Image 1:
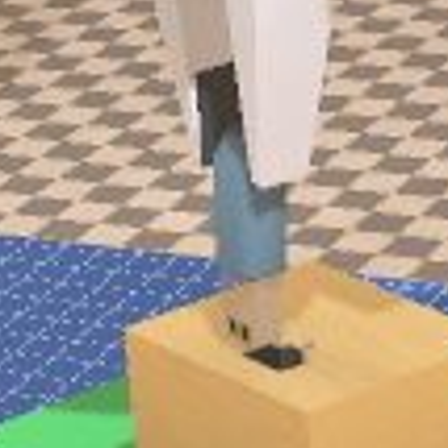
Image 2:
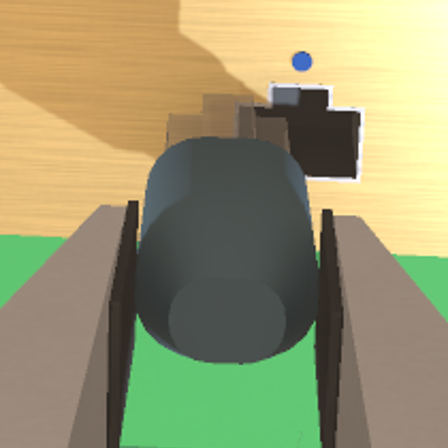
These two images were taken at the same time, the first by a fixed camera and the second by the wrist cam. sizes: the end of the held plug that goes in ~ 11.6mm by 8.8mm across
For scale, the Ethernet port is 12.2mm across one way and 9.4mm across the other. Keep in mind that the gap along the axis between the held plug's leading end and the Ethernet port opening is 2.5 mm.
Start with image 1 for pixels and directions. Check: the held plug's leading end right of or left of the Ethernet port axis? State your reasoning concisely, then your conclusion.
Tip at (252, 336), Ethernet port at (275, 358)
Gap along the axis ≈ 2.5 mm
Pushed straight in, it lands at (253, 348)
Its miss has a component of 20.9 px left
Scale that way ≈ 5.1 px/mm
Offset = 20.9 / 5.1 = 4.1 mm
Final answer: Left

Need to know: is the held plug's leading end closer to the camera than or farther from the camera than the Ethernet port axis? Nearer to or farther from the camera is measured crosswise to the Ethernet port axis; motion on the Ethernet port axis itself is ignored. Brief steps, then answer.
Image 1: tip at (252, 336), Ethernet port at (275, 358)
Image 2: tip at (226, 146), Ethernet port at (297, 142)
Let g be the gap along the axis, d the offset away from image 1's camera, and s the offset to the right in image 1
s ≈ -4.1 mm
In image 1 it looks 4.7 mm out along the axis: 0.91 g + 0.4 d = 4.7
In image 2 it looks -7.1 mm across the axis (right is positive): -0.77 d + 0.64 s = -7.1
Solving: g = 2.6 mm, d = 5.8 mm
Final answer: Farther
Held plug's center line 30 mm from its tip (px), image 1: (249, 195)
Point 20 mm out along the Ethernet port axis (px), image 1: (267, 264)
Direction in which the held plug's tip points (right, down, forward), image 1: [0.03, 0.92, 0.40]
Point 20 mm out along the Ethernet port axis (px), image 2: (298, 218)
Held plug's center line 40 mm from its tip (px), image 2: (227, 303)
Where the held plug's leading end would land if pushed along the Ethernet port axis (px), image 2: (226, 137)

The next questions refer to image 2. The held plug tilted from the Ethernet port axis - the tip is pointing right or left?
Left

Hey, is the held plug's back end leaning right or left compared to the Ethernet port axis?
Right
